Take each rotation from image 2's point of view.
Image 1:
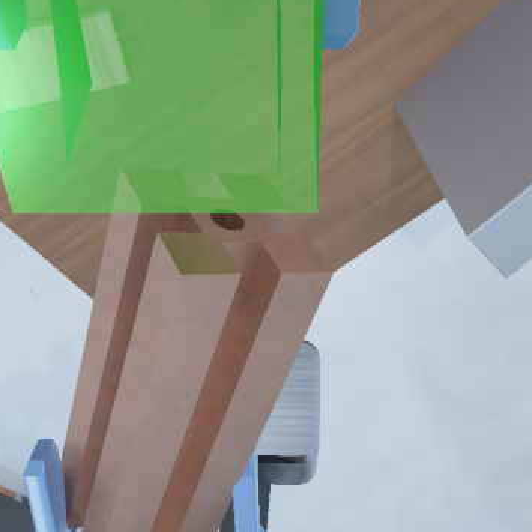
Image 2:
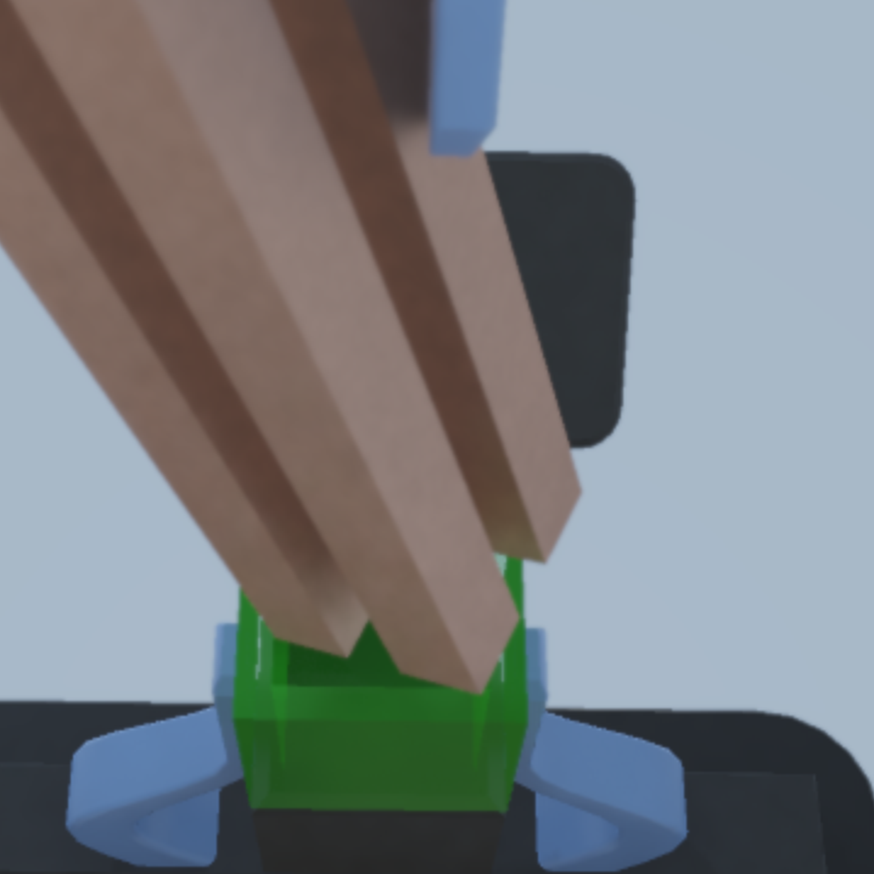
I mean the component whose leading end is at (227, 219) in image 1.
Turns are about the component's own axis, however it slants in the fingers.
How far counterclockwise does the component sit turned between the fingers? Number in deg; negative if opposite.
-27

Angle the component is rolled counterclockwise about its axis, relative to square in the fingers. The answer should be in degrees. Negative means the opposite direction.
-27

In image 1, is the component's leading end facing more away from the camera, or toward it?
toward
